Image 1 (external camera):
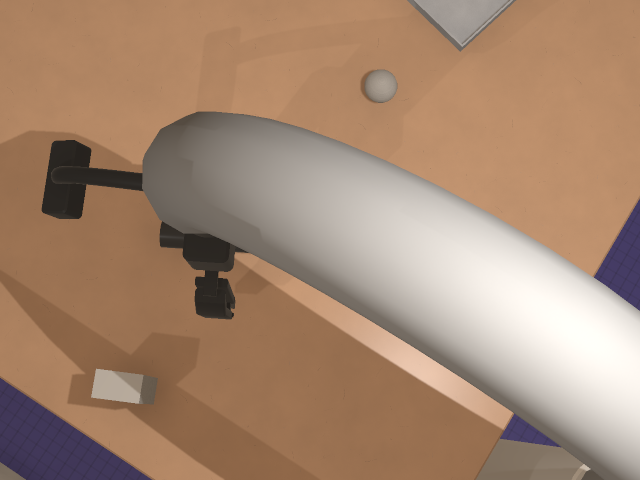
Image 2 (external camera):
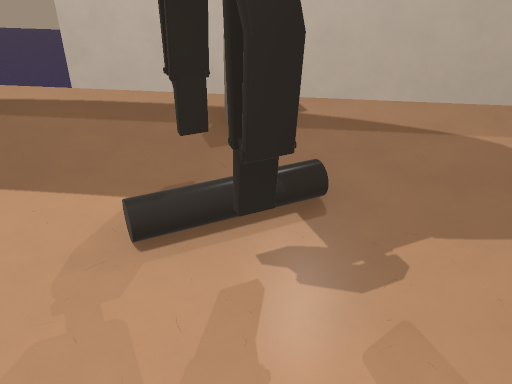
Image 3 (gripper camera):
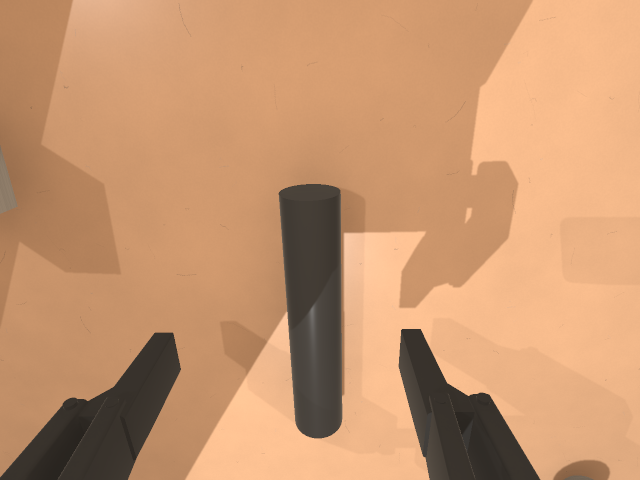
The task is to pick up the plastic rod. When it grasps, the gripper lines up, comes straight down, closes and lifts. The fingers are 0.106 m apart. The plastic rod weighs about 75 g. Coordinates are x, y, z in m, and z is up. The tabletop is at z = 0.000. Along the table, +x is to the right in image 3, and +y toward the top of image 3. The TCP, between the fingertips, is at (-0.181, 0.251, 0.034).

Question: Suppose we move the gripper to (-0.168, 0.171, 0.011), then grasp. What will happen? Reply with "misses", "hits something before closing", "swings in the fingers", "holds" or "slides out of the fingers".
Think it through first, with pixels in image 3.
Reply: Open fingertips: (230, 432) and (403, 430)
Their height above the table: 0.011 m
Way in: clear.
Between the pads: nothing. They close 0.004 m to the side of it.
Answer: misses
